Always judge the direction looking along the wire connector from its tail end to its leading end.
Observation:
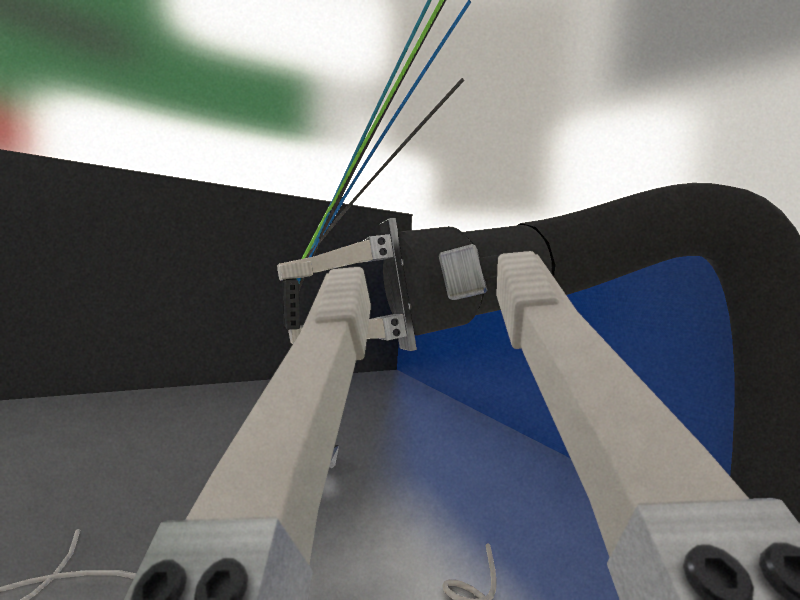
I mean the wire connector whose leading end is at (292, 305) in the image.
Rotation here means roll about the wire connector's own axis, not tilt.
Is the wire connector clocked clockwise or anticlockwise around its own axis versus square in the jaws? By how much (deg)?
Anticlockwise, 8°
